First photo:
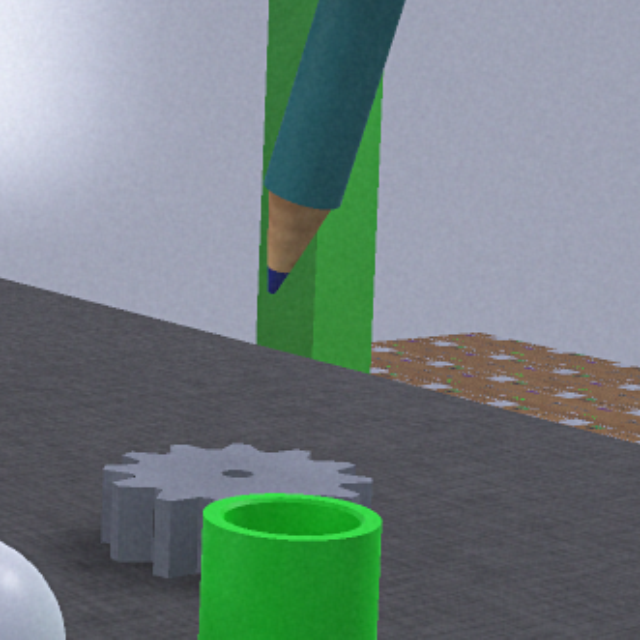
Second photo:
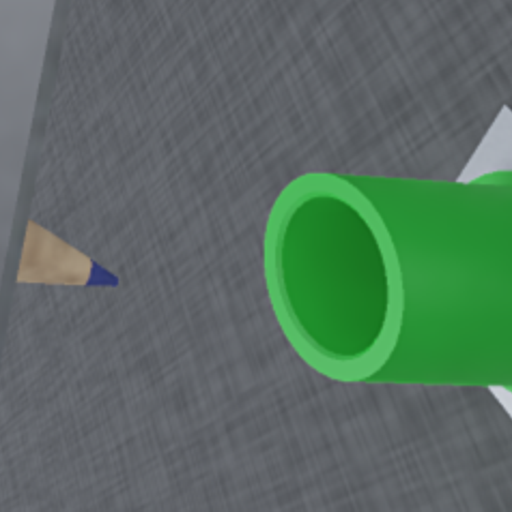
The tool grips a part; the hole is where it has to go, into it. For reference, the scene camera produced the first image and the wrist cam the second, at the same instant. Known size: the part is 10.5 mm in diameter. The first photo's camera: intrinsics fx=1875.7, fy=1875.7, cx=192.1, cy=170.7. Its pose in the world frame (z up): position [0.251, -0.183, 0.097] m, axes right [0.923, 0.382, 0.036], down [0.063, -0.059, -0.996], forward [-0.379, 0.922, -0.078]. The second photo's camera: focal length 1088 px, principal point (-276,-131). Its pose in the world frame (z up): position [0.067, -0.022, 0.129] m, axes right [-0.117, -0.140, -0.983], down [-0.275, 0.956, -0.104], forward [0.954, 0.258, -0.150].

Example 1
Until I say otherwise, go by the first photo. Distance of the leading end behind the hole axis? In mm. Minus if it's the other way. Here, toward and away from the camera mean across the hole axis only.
1.1

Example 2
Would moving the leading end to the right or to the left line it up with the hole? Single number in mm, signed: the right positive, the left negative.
3.9

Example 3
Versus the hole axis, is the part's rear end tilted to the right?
yes

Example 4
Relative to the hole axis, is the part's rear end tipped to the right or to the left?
right

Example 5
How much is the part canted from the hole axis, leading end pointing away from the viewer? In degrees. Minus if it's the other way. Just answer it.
12
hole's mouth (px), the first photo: (292,515)
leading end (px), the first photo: (271,292)
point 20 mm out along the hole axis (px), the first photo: (298,367)
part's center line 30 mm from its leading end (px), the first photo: (336,81)
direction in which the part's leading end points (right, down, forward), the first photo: [-0.27, 0.92, 0.29]
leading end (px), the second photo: (117,282)
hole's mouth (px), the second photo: (327,273)
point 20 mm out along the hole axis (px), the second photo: (176,265)
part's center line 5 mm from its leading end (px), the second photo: (73,267)
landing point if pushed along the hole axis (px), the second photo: (350,293)
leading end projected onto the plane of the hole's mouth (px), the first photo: (262,512)
